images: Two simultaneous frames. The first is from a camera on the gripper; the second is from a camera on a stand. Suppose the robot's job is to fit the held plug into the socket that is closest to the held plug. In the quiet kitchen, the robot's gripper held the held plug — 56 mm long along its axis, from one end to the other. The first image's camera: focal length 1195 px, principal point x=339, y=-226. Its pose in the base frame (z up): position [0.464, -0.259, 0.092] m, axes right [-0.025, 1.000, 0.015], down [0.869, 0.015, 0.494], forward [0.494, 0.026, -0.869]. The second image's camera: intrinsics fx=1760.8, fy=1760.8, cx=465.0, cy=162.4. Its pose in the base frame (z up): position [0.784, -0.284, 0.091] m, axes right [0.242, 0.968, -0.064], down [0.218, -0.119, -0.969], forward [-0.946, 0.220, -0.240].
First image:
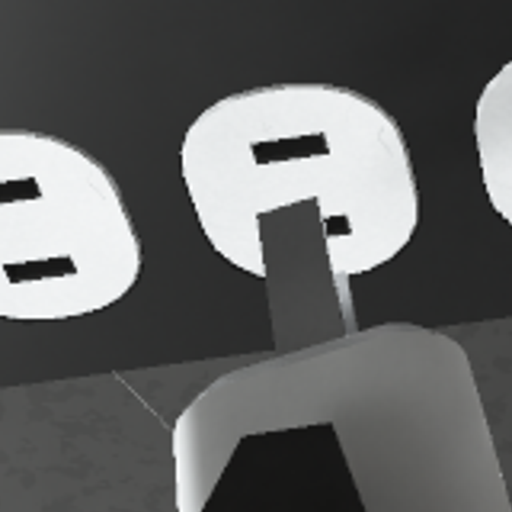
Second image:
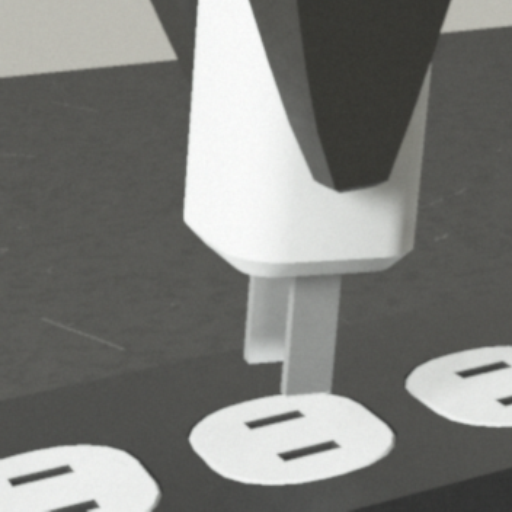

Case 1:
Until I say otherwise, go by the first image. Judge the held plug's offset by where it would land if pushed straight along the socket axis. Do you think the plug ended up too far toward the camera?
Yes
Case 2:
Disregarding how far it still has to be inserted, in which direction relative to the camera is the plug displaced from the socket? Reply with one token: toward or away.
toward
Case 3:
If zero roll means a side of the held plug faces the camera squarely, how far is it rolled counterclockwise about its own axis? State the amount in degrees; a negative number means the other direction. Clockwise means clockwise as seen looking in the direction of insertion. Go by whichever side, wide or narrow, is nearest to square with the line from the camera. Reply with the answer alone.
7.4
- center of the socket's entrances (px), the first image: x=302, y=190
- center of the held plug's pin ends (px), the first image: x=303, y=244
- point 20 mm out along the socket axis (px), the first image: x=300, y=359
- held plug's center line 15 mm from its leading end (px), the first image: x=327, y=382
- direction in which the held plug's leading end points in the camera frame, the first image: [-0.18, -0.52, 0.84]
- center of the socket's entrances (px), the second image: x=291, y=434
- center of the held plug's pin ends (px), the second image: x=286, y=377
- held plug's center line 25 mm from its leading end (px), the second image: x=301, y=193
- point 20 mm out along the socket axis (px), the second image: x=277, y=290
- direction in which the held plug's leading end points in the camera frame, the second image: [-0.10, 0.97, 0.23]
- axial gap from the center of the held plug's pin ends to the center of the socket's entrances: 8 mm
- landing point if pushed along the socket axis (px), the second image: x=291, y=432
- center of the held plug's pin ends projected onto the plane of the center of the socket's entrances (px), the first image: x=303, y=184
